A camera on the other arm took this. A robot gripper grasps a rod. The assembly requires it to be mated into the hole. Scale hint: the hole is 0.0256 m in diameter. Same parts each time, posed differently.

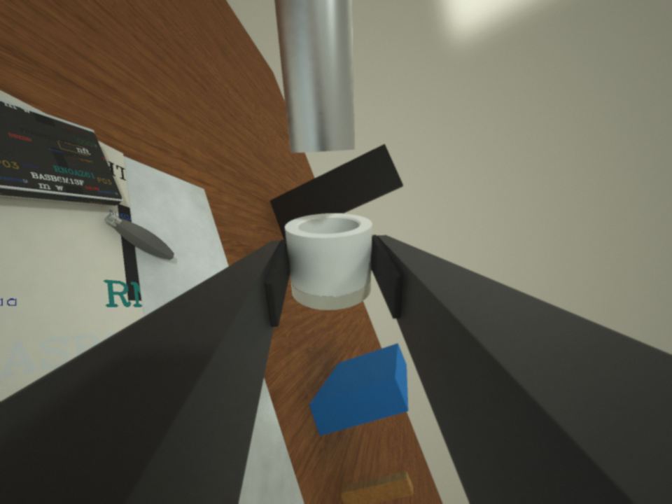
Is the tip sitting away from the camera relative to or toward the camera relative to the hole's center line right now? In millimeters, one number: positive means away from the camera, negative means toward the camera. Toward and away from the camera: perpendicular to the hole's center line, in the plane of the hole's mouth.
-2.5

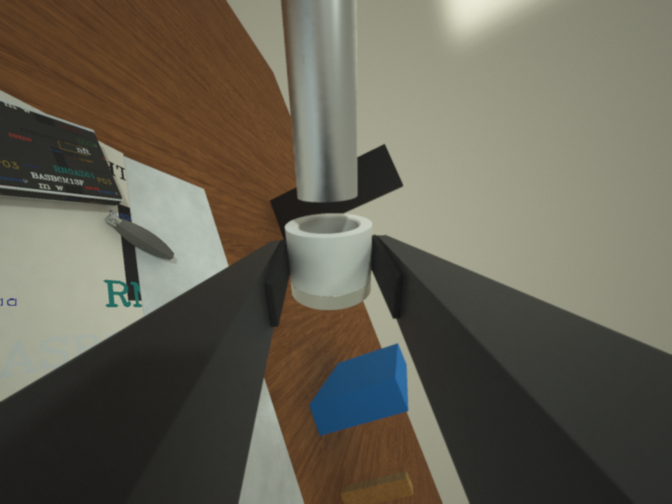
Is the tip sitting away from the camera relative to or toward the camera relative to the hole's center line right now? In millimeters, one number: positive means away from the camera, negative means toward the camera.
0.0

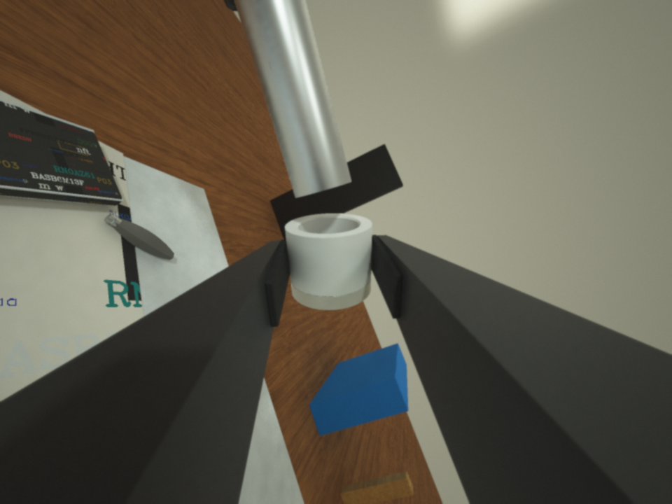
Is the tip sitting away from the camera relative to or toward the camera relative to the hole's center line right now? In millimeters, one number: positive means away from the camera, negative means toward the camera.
3.4

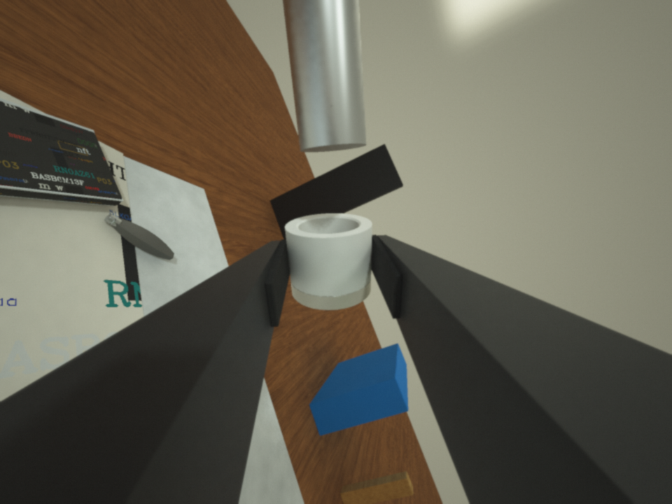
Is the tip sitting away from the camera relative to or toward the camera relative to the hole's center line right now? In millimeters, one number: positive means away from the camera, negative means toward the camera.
-4.8

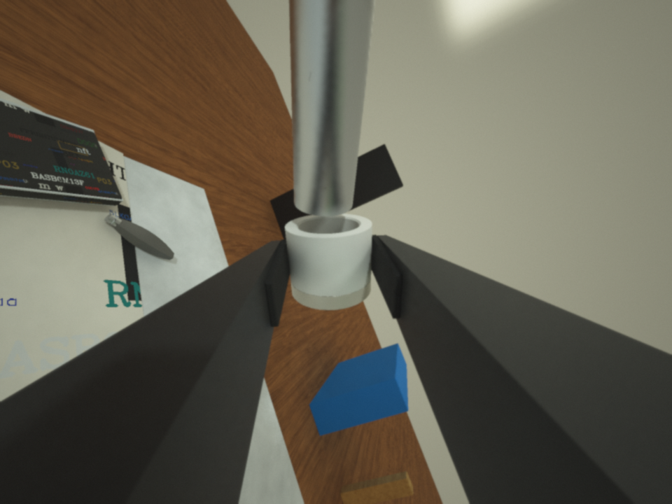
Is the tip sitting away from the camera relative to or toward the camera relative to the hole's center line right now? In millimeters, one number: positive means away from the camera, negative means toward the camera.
1.6

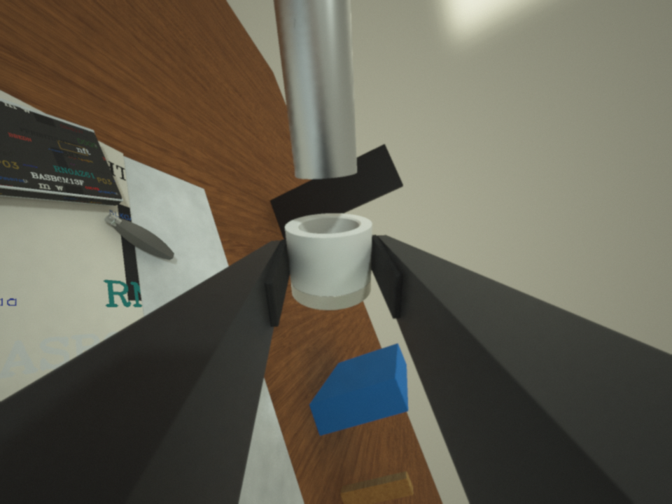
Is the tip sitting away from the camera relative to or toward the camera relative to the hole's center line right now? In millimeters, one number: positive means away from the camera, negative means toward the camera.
-0.6

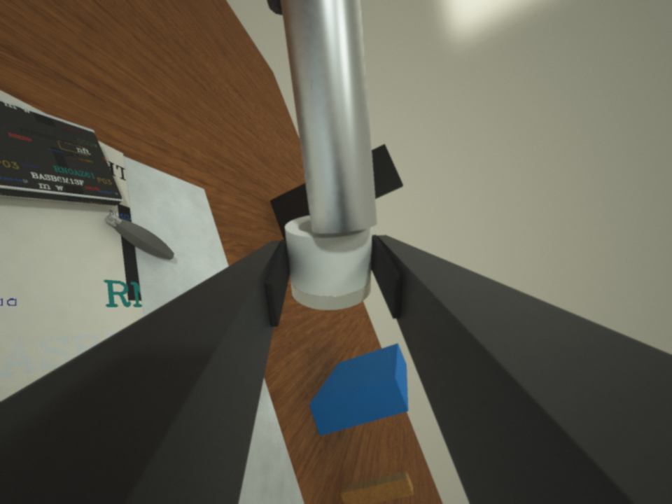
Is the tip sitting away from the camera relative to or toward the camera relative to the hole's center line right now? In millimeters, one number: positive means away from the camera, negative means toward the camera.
-13.9

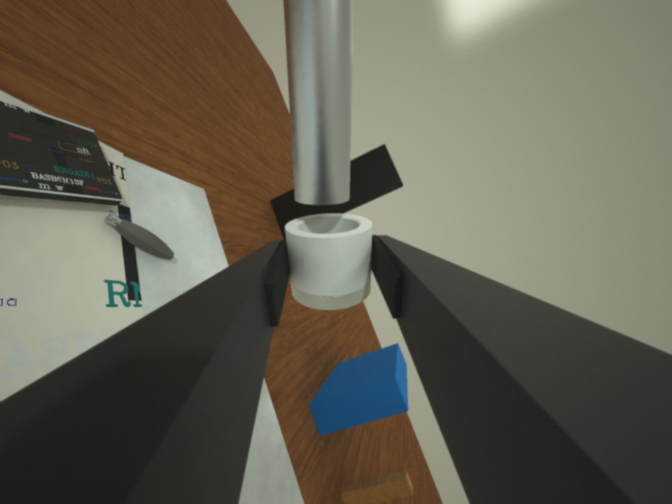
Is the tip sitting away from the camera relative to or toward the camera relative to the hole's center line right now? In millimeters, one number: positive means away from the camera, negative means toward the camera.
9.9
